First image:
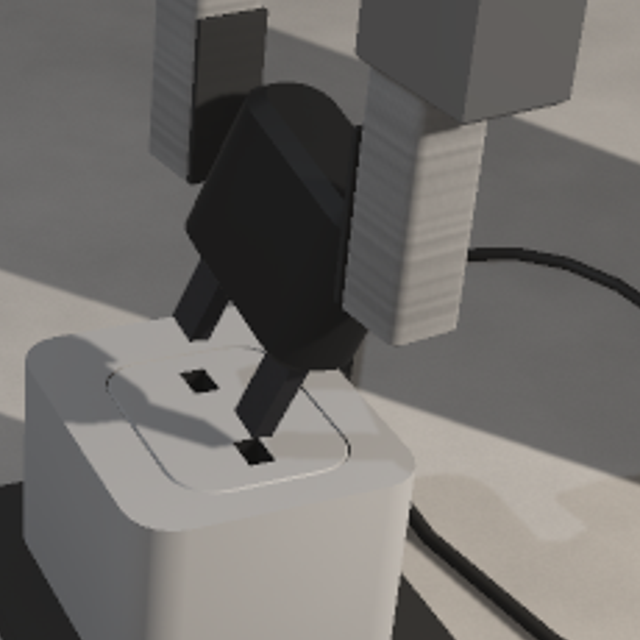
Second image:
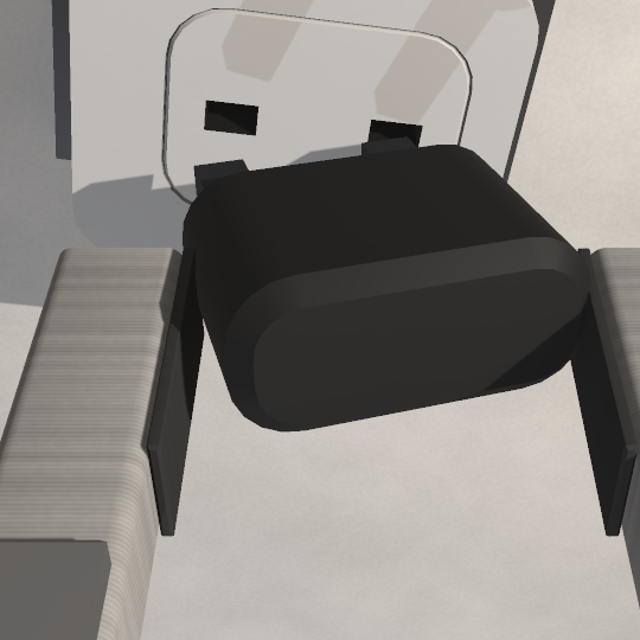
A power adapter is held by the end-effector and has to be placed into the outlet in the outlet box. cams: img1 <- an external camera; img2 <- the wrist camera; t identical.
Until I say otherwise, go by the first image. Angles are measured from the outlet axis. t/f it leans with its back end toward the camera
true
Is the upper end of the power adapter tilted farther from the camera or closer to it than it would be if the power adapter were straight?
closer
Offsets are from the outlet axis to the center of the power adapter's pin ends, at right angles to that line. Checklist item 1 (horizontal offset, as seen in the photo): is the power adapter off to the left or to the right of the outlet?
Left
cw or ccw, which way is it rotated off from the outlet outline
ccw
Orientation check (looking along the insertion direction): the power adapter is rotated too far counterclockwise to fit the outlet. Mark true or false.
True
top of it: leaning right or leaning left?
right
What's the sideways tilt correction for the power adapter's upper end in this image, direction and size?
Left, 19°
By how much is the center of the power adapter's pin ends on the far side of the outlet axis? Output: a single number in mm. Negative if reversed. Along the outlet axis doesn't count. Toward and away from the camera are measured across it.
0.4
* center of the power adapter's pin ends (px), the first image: (220, 376)
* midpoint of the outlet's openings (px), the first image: (226, 415)
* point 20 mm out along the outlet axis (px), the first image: (234, 311)
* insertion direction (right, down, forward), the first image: [-0.06, 0.84, 0.54]
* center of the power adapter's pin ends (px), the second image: (302, 163)
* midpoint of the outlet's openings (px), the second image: (313, 127)
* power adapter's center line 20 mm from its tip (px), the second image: (344, 227)
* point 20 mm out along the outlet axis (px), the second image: (308, 217)
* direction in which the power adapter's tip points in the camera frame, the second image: [-0.28, -0.43, 0.86]
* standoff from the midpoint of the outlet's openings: 7.2 mm
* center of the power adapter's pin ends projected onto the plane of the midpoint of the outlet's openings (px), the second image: (304, 133)
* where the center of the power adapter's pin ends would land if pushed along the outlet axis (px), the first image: (217, 413)
